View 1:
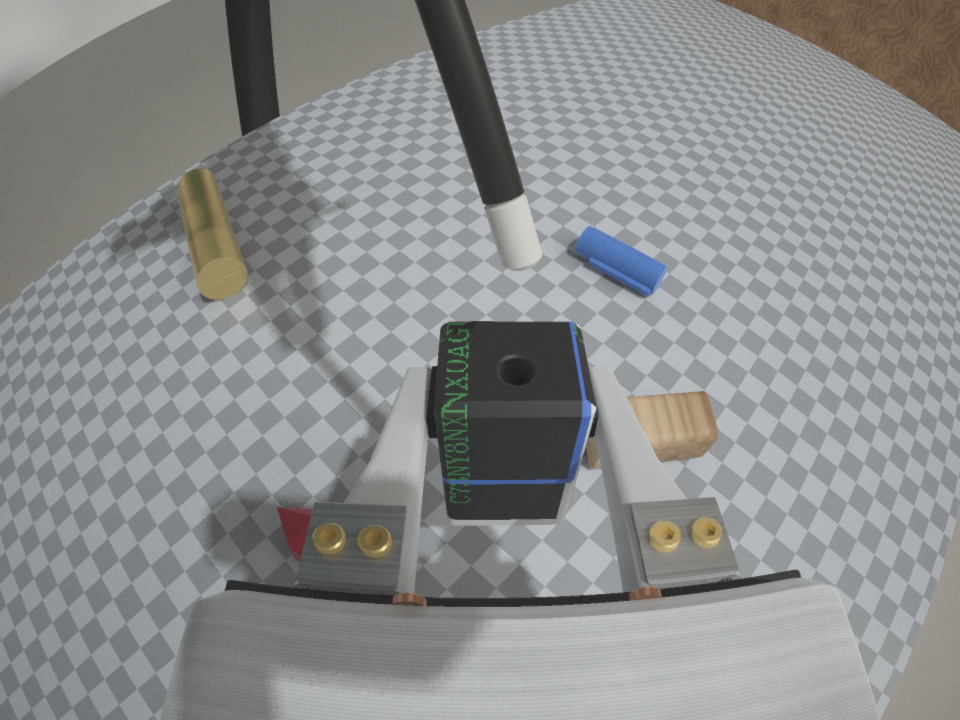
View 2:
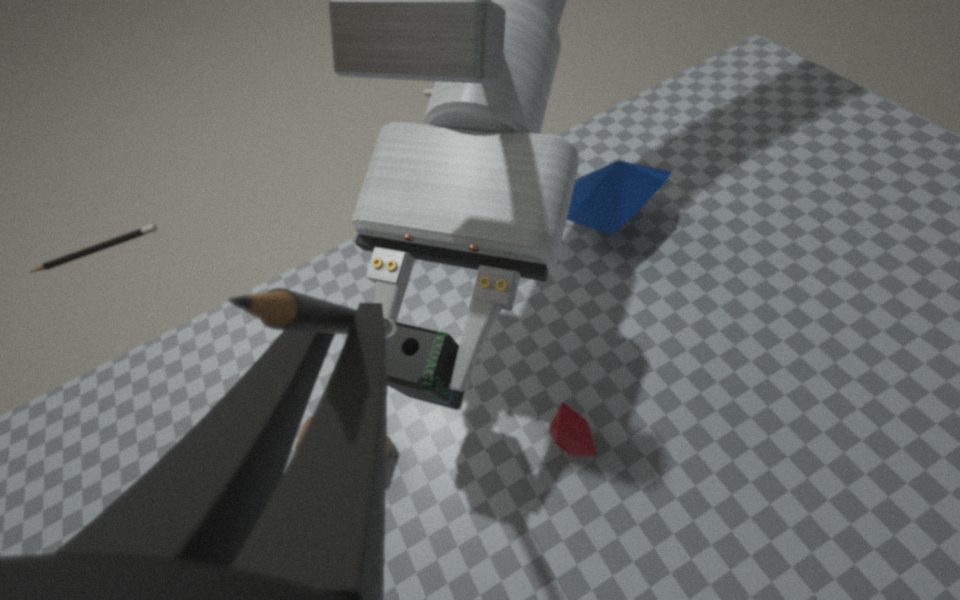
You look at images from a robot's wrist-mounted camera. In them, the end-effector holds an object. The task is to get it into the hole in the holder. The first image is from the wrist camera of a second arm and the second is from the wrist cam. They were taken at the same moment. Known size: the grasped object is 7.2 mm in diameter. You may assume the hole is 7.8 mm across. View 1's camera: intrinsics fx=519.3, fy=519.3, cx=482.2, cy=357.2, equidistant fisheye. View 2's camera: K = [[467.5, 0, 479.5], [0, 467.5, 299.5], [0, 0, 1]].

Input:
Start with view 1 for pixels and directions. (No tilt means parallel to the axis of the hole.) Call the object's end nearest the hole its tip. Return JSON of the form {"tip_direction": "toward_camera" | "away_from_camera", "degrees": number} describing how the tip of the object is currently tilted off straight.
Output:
{"tip_direction": "toward_camera", "degrees": 12}

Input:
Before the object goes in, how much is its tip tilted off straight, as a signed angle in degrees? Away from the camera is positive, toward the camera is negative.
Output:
-12°

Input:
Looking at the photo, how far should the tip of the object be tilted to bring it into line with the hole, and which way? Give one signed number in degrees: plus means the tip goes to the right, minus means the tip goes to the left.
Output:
-18°

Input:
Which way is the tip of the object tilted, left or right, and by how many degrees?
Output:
Right, 18 degrees

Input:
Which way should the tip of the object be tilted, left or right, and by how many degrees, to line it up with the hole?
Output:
Left, 18 degrees
